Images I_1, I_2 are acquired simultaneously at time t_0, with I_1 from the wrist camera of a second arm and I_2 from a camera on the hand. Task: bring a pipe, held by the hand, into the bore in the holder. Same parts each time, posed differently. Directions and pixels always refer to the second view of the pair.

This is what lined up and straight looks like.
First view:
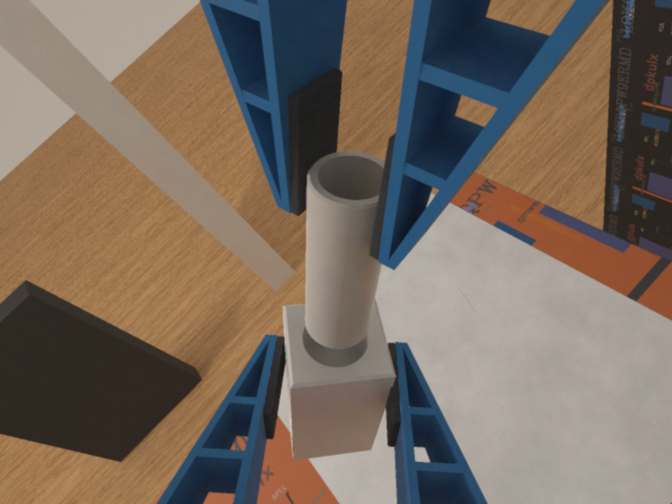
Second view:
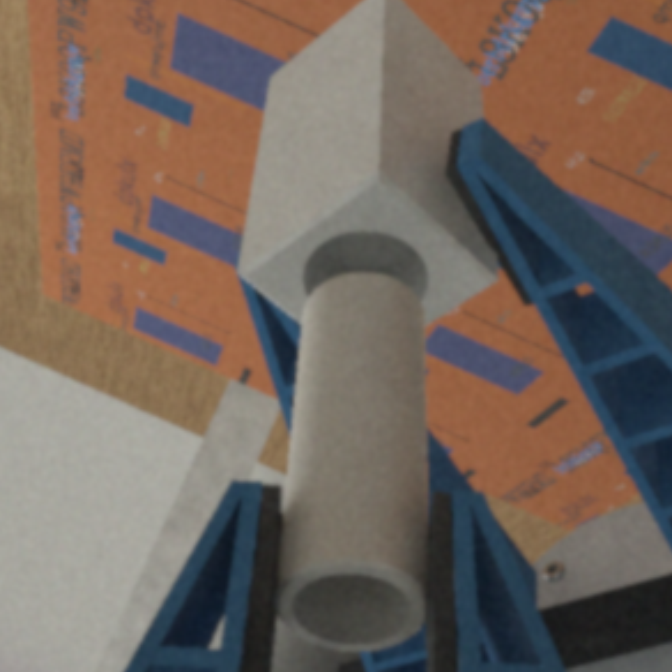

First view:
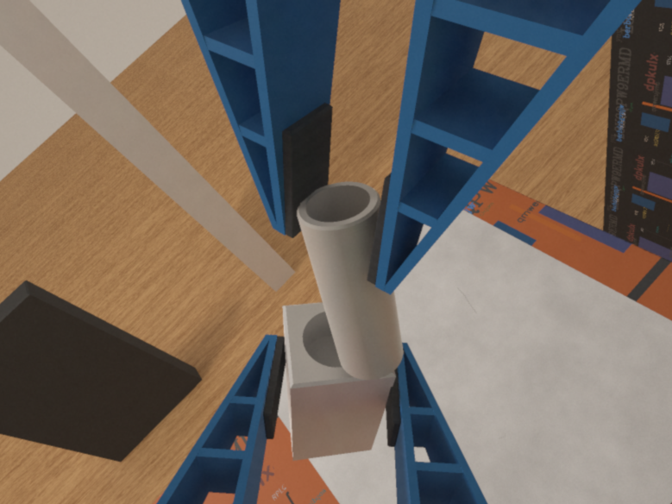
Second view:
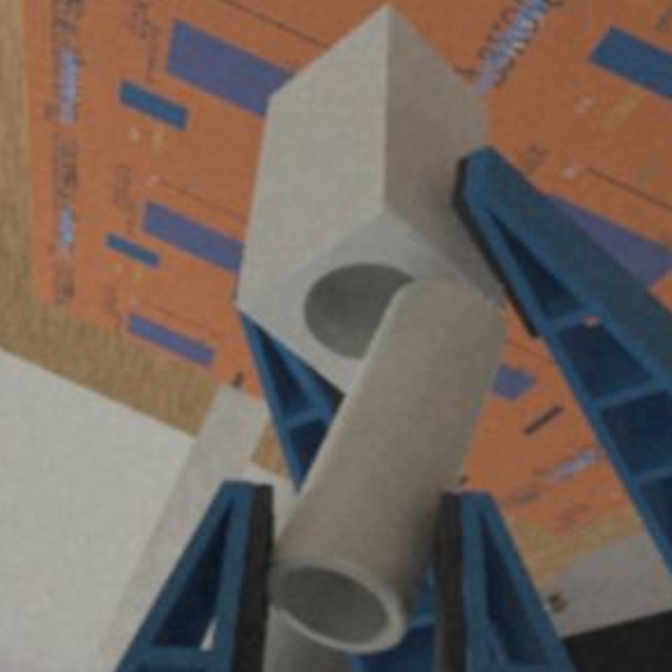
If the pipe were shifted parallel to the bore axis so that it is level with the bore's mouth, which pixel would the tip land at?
(446, 314)
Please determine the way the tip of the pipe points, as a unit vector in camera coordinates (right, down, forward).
[0.33, -0.61, 0.72]

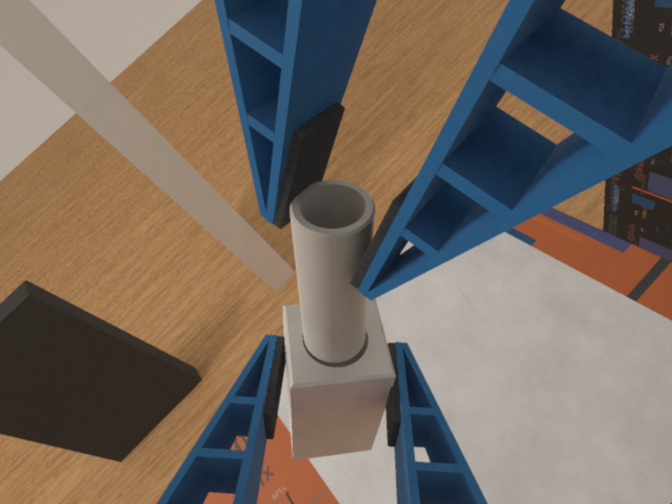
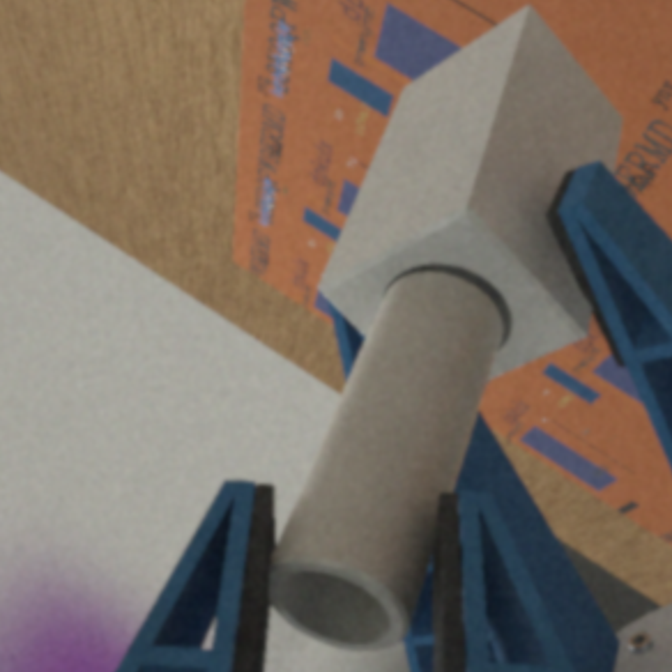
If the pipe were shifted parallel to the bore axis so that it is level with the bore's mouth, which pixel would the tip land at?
(443, 314)
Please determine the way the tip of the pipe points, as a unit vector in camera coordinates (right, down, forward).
[0.31, -0.64, 0.70]

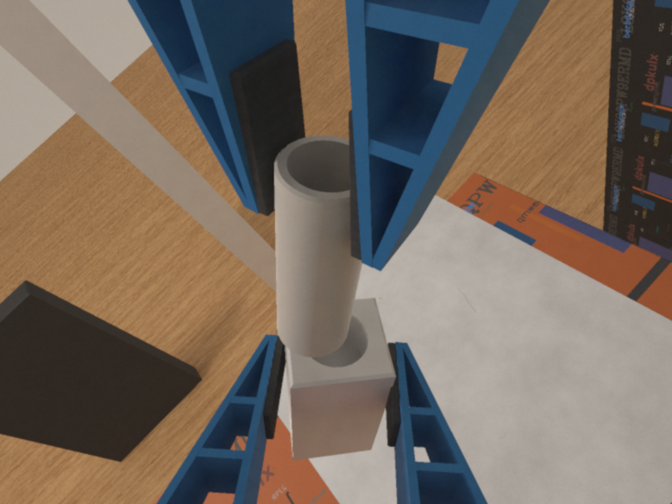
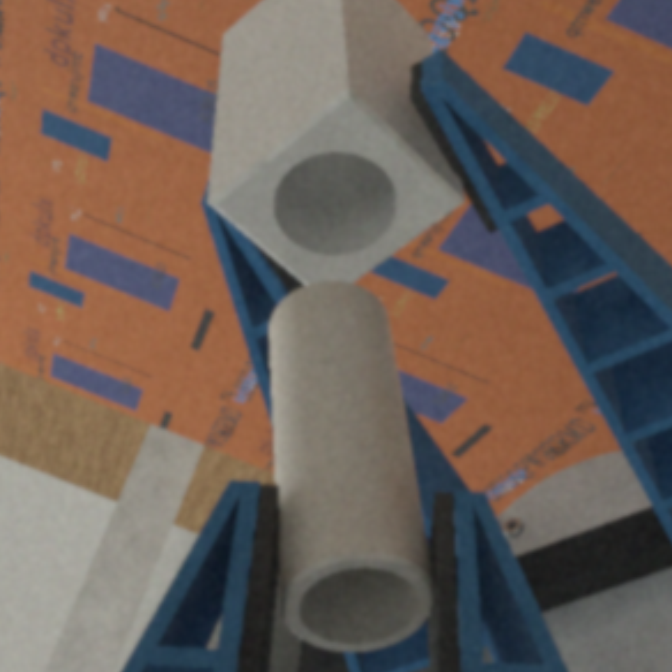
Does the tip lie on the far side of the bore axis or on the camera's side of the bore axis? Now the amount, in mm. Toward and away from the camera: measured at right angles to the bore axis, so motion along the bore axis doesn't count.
Far side, 9.7 mm
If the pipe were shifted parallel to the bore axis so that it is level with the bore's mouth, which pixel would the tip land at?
(326, 257)
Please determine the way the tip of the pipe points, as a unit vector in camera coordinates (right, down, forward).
[-0.07, -0.59, 0.80]

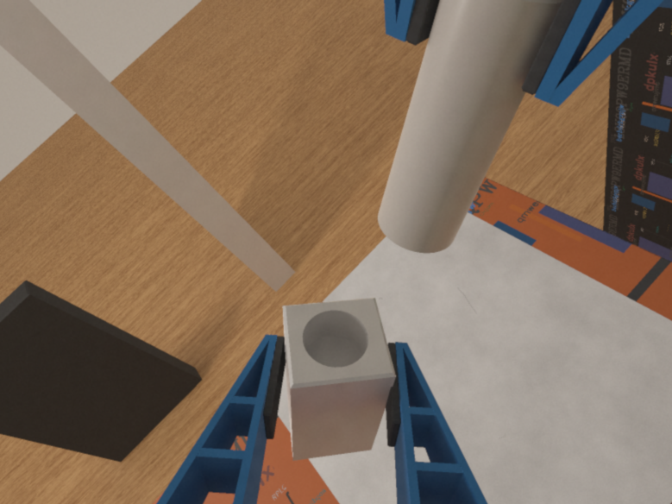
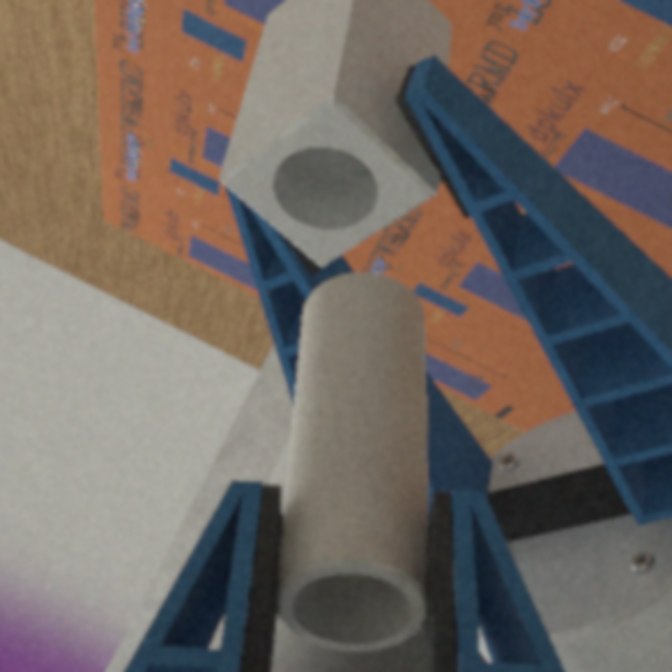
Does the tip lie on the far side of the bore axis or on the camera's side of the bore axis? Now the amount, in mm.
Camera's side, 12.5 mm
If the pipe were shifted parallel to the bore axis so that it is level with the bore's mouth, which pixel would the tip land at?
(388, 141)
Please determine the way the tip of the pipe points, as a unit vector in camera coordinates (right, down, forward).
[0.04, -0.63, 0.77]
